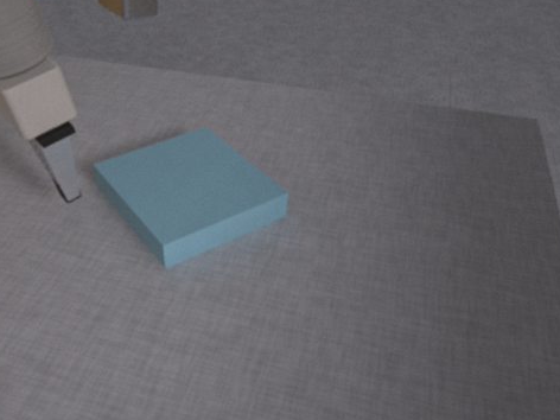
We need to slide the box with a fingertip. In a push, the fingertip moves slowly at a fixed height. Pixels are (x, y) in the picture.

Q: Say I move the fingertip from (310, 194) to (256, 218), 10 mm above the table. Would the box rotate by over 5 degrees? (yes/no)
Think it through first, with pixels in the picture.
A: In the picture, it goes mostly left.
The center of mass is at (187, 189).
The push's line passes below the center of mass.
Pushing left, below the center of mass, turns it clockwise.
Answer: yes
